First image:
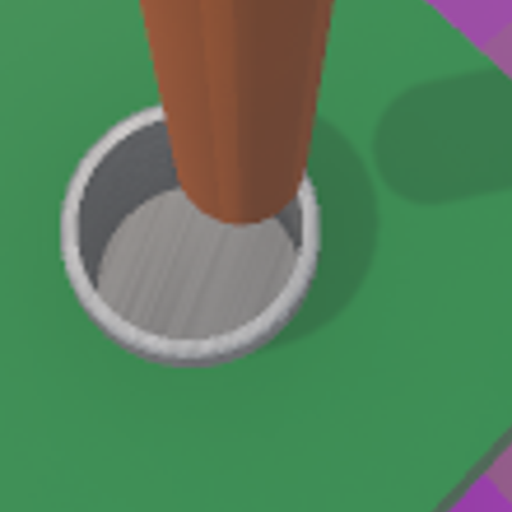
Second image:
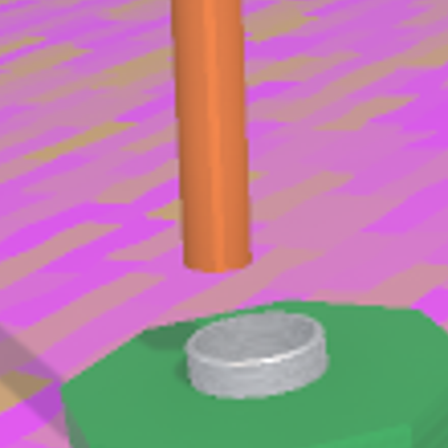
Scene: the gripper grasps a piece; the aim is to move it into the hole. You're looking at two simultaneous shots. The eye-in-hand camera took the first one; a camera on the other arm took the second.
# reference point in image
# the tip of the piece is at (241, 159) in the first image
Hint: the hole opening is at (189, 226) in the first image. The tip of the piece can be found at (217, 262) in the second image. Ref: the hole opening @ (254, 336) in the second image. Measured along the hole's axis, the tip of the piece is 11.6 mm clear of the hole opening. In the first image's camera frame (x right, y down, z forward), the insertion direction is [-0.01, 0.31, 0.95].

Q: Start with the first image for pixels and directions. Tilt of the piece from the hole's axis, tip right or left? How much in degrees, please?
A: Left, 1 degree

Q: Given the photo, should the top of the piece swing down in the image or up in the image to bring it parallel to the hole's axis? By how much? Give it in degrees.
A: Up, 6 degrees

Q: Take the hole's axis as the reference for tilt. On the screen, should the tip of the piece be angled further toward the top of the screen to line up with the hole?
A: No

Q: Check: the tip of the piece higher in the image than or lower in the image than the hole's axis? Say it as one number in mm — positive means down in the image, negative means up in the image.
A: -3

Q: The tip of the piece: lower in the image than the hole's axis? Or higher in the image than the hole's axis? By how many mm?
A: Higher, 3 mm
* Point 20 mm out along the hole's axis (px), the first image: (181, 178)
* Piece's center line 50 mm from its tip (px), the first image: (239, 75)
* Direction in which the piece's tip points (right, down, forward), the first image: [-0.02, 0.22, 0.98]
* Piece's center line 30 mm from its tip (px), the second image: (209, 71)
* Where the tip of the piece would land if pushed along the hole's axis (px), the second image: (227, 331)
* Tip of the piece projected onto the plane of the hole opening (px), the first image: (243, 187)

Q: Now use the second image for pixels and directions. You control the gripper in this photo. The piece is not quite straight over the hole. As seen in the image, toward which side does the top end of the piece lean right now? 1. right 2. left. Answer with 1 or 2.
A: 1

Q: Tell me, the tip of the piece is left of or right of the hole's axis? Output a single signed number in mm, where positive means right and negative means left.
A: -4

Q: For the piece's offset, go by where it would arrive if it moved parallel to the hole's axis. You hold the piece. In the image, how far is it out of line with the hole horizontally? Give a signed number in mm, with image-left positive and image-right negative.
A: +4 mm
